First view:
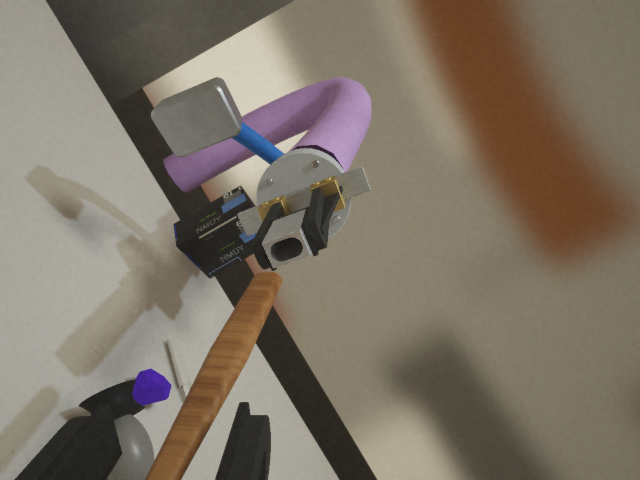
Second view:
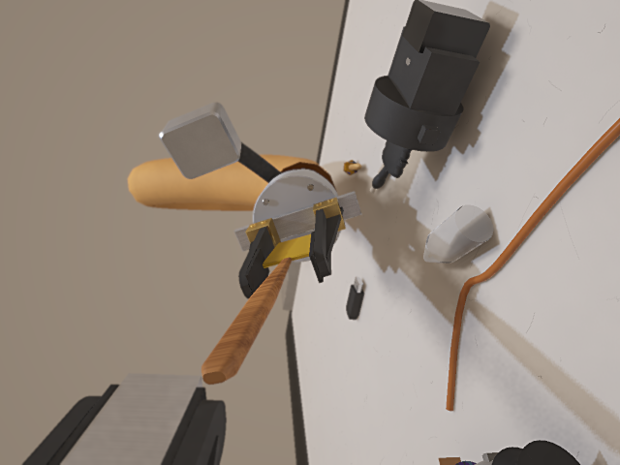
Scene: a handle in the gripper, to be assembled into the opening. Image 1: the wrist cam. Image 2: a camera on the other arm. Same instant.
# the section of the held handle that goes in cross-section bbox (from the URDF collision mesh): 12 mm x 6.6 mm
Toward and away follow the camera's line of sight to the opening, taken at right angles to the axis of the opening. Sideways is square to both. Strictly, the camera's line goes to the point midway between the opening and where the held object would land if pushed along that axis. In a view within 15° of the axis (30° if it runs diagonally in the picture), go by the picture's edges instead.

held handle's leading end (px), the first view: [270, 276]
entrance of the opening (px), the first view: [286, 249]
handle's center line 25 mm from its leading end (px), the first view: [252, 310]
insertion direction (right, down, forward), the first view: [0.03, -0.32, 0.95]
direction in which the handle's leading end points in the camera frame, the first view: [0.13, -0.39, 0.91]
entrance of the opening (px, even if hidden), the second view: [168, 394]
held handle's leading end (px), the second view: [214, 378]
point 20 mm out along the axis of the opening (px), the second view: [195, 345]
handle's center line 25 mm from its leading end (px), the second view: [243, 331]
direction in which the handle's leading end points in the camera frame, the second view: [-0.16, 0.28, -0.95]
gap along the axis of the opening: 1.2 cm
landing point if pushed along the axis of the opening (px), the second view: [200, 410]
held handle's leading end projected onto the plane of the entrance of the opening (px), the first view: [274, 265]
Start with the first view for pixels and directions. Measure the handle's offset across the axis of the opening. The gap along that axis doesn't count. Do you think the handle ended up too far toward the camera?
No
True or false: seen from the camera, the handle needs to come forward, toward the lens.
True
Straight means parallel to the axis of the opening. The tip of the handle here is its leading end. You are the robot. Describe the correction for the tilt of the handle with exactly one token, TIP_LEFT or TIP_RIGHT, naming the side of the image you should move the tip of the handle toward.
TIP_LEFT
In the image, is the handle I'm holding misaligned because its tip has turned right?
Yes
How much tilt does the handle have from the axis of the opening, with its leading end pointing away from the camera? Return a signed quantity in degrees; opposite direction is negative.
-6
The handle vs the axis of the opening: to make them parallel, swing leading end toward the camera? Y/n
no
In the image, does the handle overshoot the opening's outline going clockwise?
Yes.
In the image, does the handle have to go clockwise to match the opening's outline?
No.
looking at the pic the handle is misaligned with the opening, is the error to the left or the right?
to the left
